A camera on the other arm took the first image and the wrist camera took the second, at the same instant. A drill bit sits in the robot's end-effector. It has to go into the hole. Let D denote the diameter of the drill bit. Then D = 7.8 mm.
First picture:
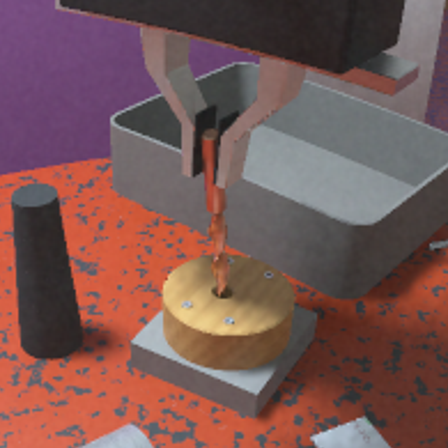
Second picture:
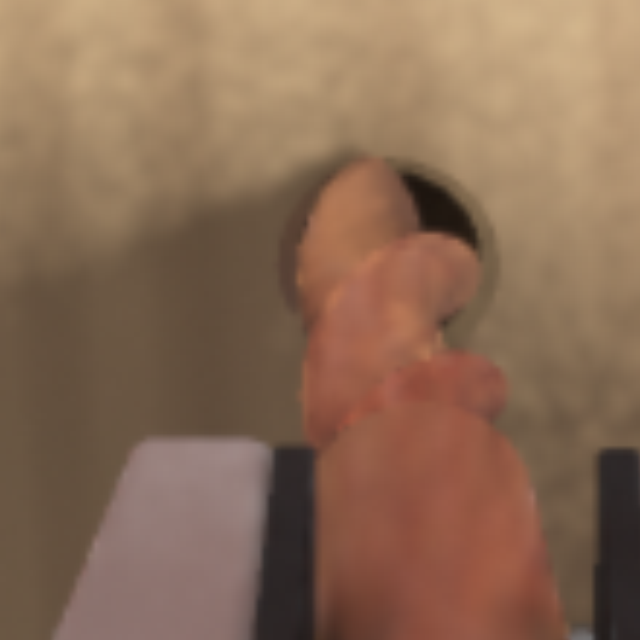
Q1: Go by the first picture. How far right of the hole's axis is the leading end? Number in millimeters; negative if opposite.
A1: -0.9

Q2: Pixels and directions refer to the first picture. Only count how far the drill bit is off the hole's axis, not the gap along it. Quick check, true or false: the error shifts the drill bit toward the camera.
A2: True

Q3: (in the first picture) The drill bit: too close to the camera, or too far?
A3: Too close

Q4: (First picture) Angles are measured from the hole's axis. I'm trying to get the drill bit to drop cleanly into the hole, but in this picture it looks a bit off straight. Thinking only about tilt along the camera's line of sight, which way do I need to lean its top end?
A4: Away from the camera

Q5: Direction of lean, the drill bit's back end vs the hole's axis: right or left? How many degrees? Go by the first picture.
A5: Left, 5°

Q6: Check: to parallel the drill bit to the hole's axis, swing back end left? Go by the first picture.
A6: No
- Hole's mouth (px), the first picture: [223, 291]
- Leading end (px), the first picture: [221, 289]
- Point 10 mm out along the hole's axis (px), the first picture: [224, 272]
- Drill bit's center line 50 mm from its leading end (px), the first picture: [215, 193]
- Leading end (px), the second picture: [383, 237]
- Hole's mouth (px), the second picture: [388, 264]
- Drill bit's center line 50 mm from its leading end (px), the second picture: [427, 576]
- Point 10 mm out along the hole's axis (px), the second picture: [387, 340]
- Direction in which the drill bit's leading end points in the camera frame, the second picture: [-0.03, -0.16, 0.99]
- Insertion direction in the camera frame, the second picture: [0.00, -0.27, 0.96]
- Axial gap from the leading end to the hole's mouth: 2.9 mm
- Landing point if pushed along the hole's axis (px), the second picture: [384, 216]
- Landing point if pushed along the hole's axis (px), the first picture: [220, 294]

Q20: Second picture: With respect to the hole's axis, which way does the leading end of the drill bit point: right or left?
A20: Left

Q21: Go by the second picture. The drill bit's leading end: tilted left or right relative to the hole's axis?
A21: Left
